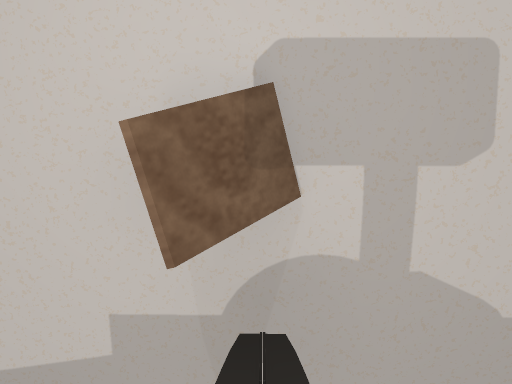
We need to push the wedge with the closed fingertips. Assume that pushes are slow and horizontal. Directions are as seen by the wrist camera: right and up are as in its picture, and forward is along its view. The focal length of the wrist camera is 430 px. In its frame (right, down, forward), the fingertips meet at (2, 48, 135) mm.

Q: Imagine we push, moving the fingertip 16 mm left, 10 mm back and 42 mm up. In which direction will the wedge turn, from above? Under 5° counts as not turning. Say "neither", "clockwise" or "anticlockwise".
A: clockwise

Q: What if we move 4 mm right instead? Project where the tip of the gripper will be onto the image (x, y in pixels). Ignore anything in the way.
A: (274, 343)

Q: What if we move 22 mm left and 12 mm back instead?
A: (188, 358)

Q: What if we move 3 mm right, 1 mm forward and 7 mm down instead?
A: (270, 364)
